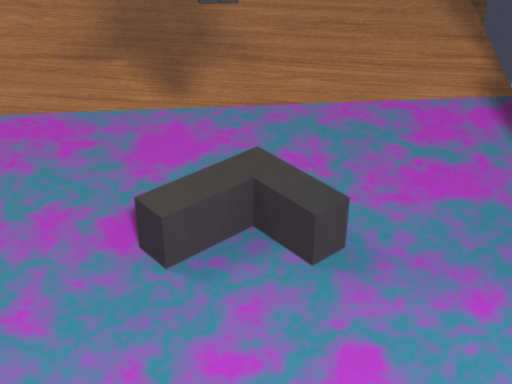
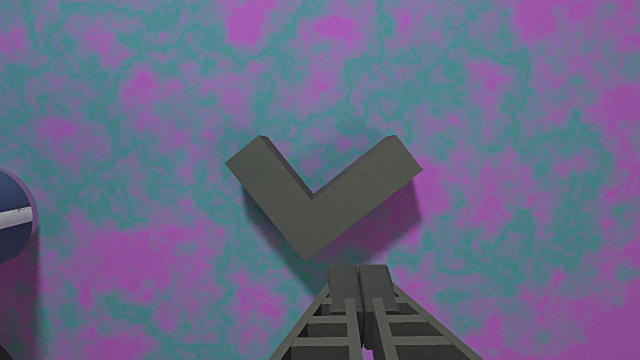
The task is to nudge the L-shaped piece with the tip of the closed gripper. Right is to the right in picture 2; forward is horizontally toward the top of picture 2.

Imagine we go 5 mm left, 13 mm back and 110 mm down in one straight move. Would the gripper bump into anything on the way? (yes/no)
yes
